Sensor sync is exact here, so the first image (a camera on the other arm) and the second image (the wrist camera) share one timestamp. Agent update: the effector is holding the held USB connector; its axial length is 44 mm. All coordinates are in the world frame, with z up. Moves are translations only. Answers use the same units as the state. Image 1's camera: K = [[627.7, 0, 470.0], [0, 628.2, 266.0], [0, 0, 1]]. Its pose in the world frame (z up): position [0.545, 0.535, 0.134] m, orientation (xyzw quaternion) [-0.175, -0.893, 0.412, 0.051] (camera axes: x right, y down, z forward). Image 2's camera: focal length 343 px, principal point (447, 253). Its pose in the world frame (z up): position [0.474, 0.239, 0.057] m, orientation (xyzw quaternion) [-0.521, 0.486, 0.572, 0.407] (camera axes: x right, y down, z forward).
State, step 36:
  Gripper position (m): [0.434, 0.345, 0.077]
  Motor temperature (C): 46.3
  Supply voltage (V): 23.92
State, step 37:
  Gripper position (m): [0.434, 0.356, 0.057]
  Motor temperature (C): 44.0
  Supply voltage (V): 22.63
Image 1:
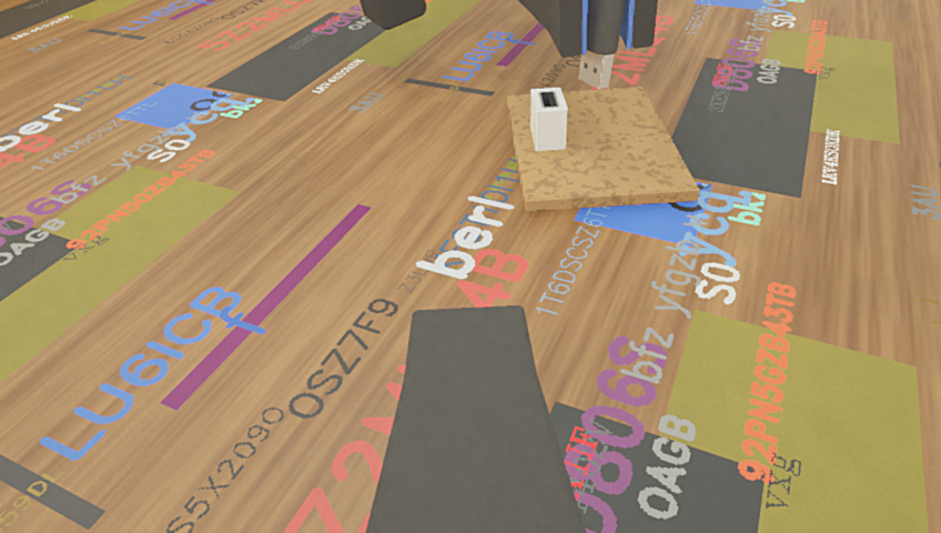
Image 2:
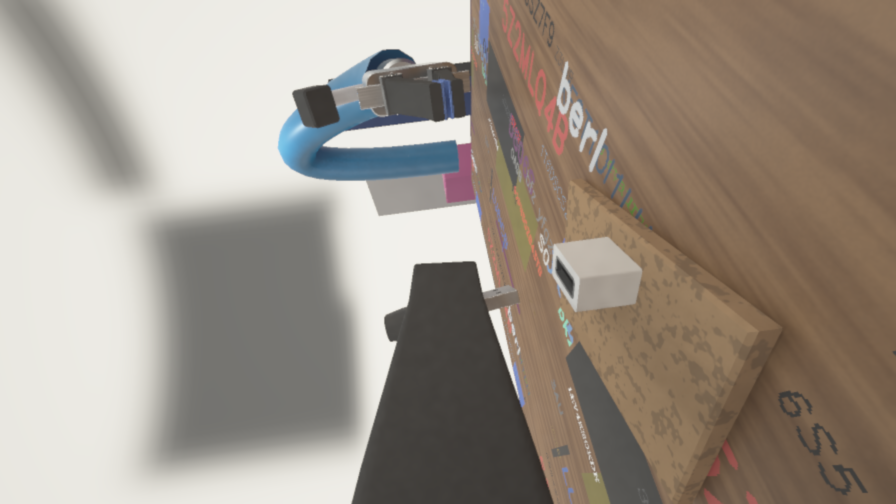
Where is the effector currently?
[0.434, 0.356, 0.057]
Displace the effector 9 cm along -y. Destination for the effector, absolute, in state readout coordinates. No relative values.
[0.434, 0.266, 0.057]
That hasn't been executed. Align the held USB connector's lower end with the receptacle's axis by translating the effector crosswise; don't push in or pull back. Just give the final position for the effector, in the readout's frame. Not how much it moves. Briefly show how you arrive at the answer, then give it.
Now at [0.434, 0.356, 0.057]
Move by [0.009, -0.016, 0.000]
x: 0.434 + 0.009 = 0.443
y: 0.356 - 0.016 = 0.340
z: 0.057 + 0.000 = 0.057
Answer: [0.443, 0.340, 0.057]
